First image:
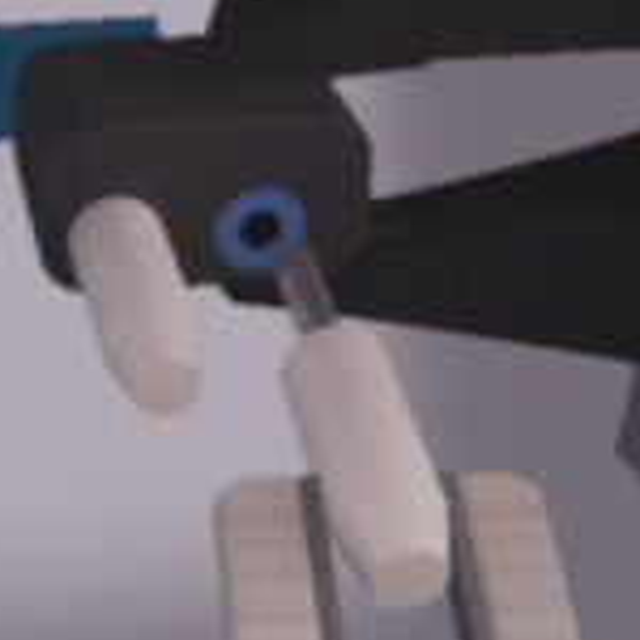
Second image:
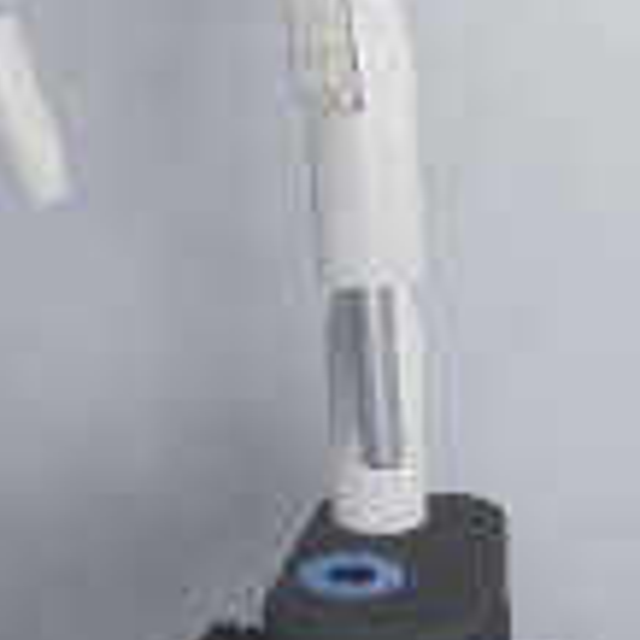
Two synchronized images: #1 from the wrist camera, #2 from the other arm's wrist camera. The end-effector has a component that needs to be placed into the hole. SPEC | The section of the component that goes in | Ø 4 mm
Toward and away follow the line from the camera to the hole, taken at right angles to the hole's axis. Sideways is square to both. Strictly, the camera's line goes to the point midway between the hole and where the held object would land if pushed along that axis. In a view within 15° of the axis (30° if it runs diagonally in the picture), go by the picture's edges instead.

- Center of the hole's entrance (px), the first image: (260, 229)
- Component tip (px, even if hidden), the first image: (291, 257)
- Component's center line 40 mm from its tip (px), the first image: (394, 536)
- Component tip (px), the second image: (384, 466)
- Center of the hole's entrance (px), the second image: (351, 575)
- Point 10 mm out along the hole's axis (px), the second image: (347, 479)
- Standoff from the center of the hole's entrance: 11.6 mm
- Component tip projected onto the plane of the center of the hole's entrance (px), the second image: (388, 577)
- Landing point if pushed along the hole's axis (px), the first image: (262, 201)
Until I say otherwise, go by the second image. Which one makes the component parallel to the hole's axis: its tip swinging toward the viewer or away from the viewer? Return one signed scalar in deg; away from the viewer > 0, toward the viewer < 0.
+3
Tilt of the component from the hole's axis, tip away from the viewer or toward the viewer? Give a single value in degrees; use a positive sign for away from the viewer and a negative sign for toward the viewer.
-3
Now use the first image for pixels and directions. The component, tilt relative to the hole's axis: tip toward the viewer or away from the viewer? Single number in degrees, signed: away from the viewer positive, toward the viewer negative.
-1
